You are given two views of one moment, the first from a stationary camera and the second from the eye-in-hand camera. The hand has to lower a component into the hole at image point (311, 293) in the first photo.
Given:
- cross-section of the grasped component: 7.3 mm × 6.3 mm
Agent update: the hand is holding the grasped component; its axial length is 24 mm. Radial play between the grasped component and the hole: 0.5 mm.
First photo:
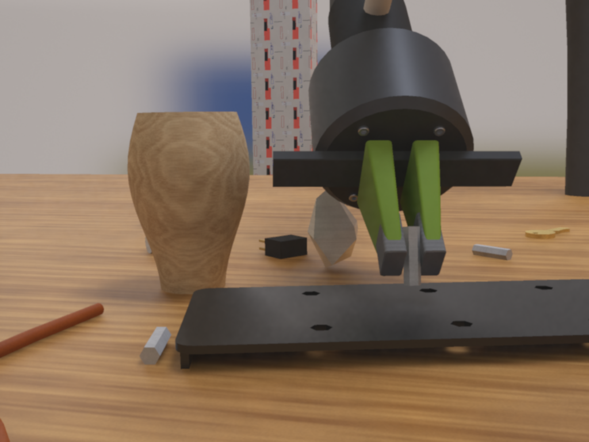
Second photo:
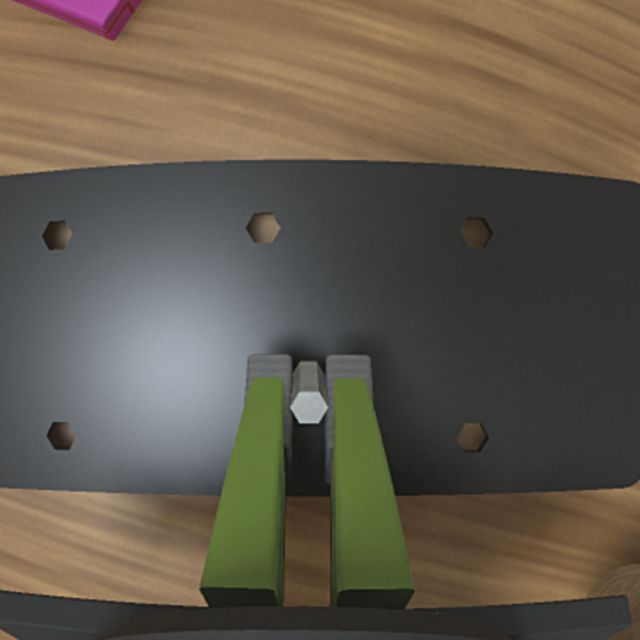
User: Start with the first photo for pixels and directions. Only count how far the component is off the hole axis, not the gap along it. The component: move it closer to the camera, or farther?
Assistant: Farther
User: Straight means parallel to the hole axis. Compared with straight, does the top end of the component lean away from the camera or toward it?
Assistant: away
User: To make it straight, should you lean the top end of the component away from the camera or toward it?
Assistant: toward
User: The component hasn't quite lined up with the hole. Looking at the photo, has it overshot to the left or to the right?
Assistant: It has overshot to the right.
